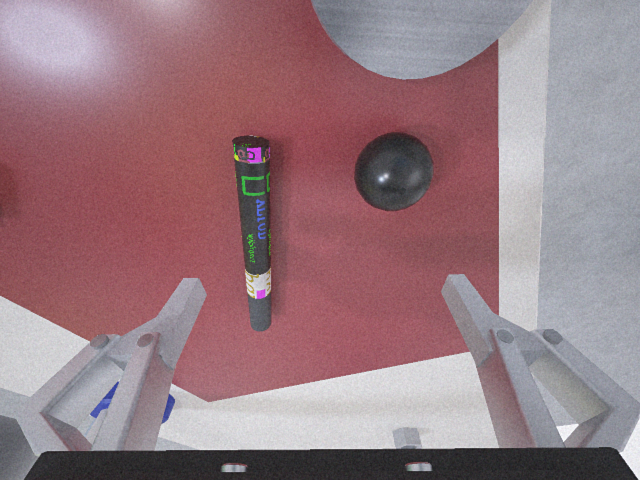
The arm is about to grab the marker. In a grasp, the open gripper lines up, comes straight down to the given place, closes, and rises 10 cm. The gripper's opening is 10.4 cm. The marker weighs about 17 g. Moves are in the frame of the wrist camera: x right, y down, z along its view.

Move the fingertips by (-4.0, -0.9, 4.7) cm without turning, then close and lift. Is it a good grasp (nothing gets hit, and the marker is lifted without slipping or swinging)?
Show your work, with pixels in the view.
Open fingertips: (173, 258) and (341, 256)
Their height above the table: 0.8 cm
Way in: clear.
The fingers overlap it by 0.8 cm from their tips.
Width at the pads: 1.6 cm
Once gripped, the pads press on it head-on.
Weight: about 17 g
Center of mass: (257, 257), 0.0 cm horizontally from the middle of where it's gripped
The pads can hold that.
Answer: Yes

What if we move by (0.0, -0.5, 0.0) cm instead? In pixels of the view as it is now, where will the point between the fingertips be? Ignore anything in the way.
(323, 272)

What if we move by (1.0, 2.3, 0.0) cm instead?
(346, 339)

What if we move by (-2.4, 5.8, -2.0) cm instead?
(256, 461)

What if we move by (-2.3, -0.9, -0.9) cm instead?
(266, 266)
